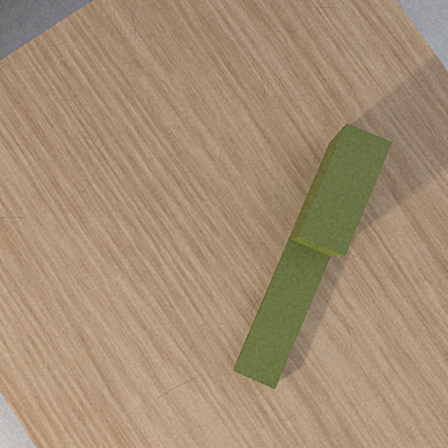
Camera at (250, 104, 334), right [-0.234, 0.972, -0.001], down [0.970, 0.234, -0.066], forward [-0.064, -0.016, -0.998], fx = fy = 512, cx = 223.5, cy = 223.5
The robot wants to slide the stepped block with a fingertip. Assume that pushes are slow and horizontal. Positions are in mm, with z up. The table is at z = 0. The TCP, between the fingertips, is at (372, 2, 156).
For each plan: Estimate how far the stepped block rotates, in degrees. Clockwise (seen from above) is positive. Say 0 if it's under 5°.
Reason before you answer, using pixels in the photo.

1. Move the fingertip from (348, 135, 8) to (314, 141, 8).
Center of mass: (324, 221)
Path: (236, 422) to (258, 370)
The line of the push goes through the center of mass.
That leaves almost no lever to turn it.
Answer: 0
